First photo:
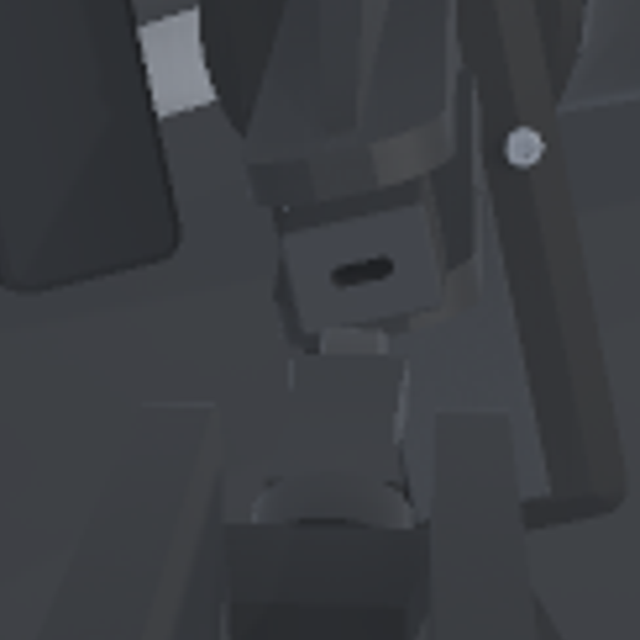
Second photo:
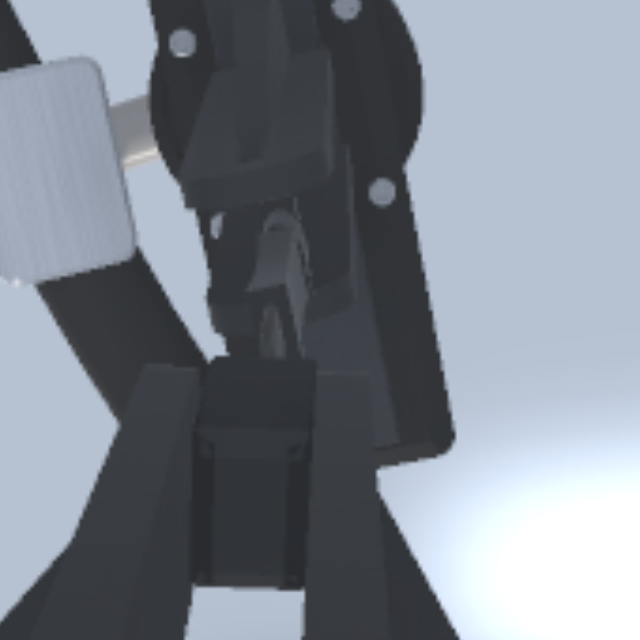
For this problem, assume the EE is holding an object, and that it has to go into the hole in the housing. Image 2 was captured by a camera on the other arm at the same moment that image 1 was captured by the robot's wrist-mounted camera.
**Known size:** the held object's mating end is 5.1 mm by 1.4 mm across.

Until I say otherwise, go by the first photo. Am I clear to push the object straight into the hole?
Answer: Not yet. Turn the object 14° counterclockwise, as seen from its back end. Then slide it straight in.
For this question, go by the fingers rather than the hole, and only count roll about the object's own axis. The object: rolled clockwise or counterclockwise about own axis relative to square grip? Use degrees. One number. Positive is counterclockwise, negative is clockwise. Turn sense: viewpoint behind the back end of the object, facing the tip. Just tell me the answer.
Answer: 0
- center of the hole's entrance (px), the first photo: (361, 272)
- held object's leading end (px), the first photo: (354, 337)
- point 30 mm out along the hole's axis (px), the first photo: (351, 355)
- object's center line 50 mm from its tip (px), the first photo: (331, 524)
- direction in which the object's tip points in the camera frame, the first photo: [0.07, -0.35, 0.94]
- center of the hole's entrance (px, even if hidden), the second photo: (261, 428)
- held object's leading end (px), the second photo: (269, 361)
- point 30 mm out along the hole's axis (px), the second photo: (272, 348)
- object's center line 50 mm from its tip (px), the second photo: (283, 262)
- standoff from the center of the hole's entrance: 24.4 mm
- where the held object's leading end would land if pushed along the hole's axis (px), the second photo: (260, 428)
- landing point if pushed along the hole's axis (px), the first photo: (362, 271)
